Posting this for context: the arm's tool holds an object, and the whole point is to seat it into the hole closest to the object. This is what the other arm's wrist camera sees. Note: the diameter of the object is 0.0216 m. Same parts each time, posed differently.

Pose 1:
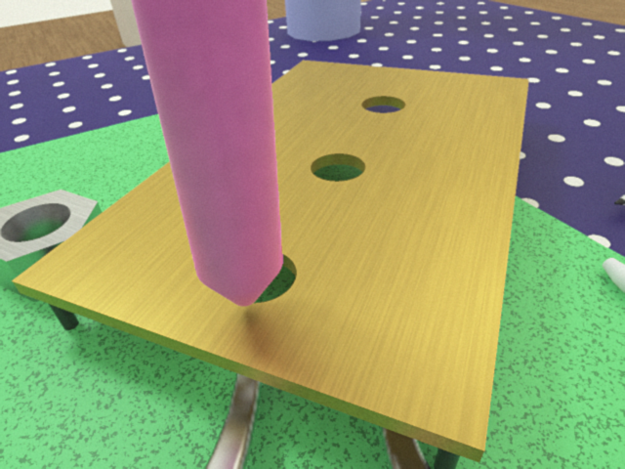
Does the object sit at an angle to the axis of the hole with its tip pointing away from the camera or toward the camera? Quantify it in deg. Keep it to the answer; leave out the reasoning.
away, 1°
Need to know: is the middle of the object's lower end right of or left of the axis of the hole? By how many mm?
left, 5.1 mm
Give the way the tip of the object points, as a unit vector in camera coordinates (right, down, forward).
[0.00, 0.78, 0.63]

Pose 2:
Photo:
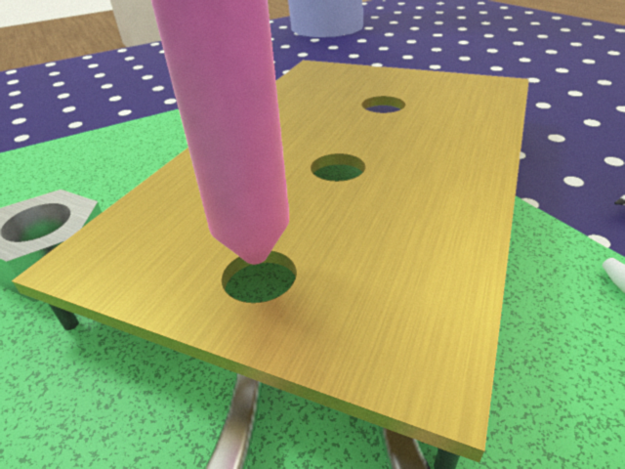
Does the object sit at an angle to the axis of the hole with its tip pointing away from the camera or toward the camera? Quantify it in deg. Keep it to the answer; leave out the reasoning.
0°
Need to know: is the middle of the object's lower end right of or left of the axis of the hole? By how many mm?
0.0 mm
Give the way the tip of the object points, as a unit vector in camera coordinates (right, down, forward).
[0.05, 0.78, 0.63]
